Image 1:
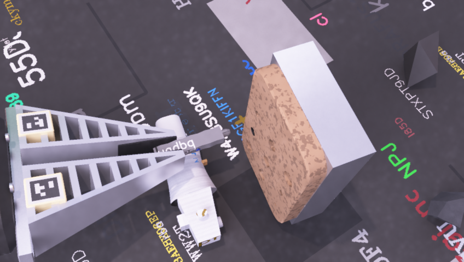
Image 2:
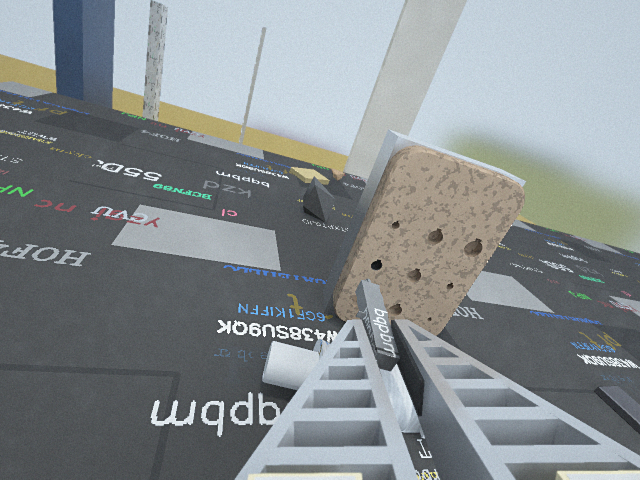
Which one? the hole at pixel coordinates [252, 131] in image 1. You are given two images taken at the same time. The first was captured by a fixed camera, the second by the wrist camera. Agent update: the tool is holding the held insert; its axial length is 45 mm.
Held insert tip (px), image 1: (229, 131)
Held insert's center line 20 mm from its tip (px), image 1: (197, 142)
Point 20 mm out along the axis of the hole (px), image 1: (220, 142)
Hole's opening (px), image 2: (376, 265)
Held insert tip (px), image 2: (365, 281)
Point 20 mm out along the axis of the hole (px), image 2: (384, 290)
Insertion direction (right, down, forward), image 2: [-0.01, -0.45, 0.89]
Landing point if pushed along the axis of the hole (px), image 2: (362, 267)
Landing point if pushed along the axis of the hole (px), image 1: (248, 125)
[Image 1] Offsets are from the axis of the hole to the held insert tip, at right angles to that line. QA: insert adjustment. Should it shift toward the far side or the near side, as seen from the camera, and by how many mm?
Near side, 5 mm
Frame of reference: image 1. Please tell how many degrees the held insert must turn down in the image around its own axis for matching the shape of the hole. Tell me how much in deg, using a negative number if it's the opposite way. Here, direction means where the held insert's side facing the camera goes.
-2.3
